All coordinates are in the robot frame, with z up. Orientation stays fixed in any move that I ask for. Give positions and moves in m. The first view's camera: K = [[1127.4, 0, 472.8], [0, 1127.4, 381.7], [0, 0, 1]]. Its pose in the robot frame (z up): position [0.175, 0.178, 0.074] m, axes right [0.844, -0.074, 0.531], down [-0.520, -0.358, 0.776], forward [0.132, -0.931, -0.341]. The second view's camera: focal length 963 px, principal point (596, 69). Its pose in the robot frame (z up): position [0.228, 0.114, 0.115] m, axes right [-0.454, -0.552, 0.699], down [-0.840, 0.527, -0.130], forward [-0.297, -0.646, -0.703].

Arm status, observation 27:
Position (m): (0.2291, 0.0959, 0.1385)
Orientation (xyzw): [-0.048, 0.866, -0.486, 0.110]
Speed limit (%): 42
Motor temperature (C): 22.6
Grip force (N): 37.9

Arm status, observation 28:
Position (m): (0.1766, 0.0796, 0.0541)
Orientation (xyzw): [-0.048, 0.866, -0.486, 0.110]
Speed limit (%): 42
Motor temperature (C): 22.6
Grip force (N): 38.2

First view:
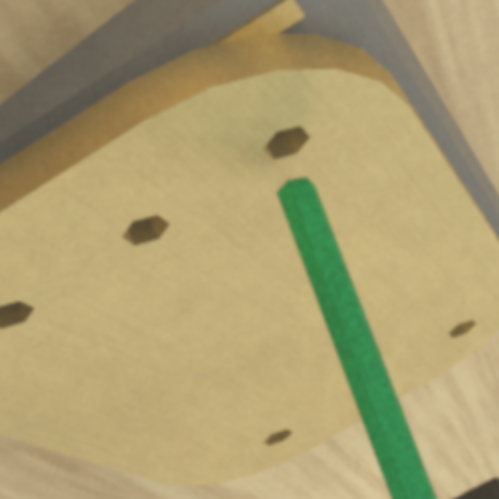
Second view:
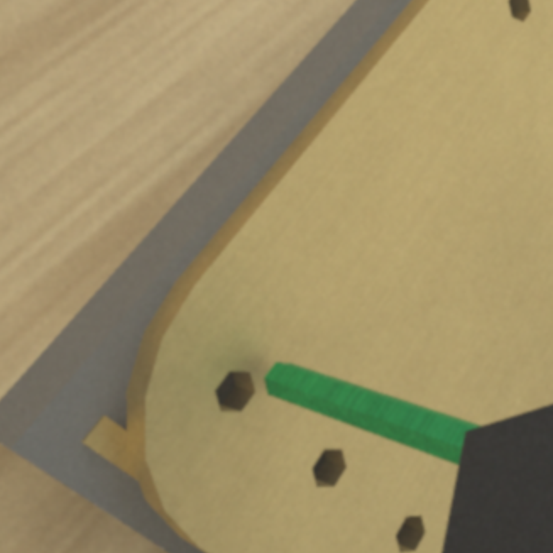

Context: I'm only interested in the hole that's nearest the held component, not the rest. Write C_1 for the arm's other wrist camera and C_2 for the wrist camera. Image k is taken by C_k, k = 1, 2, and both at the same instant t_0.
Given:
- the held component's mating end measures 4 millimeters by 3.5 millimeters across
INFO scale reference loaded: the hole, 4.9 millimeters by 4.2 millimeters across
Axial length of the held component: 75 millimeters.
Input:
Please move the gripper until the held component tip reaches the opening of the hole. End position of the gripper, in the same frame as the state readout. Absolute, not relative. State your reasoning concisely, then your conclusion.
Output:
Now at (0.1766, 0.0796, 0.0541)
Move by (0.0013, 0.0036, -0.0023)
x: 0.1766 + 0.0013 = 0.1779
y: 0.0796 + 0.0036 = 0.0832
z: 0.0541 - 0.0023 = 0.0518
Final answer: (0.1779, 0.0832, 0.0518)

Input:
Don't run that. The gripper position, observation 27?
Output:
(0.2291, 0.0959, 0.1385)
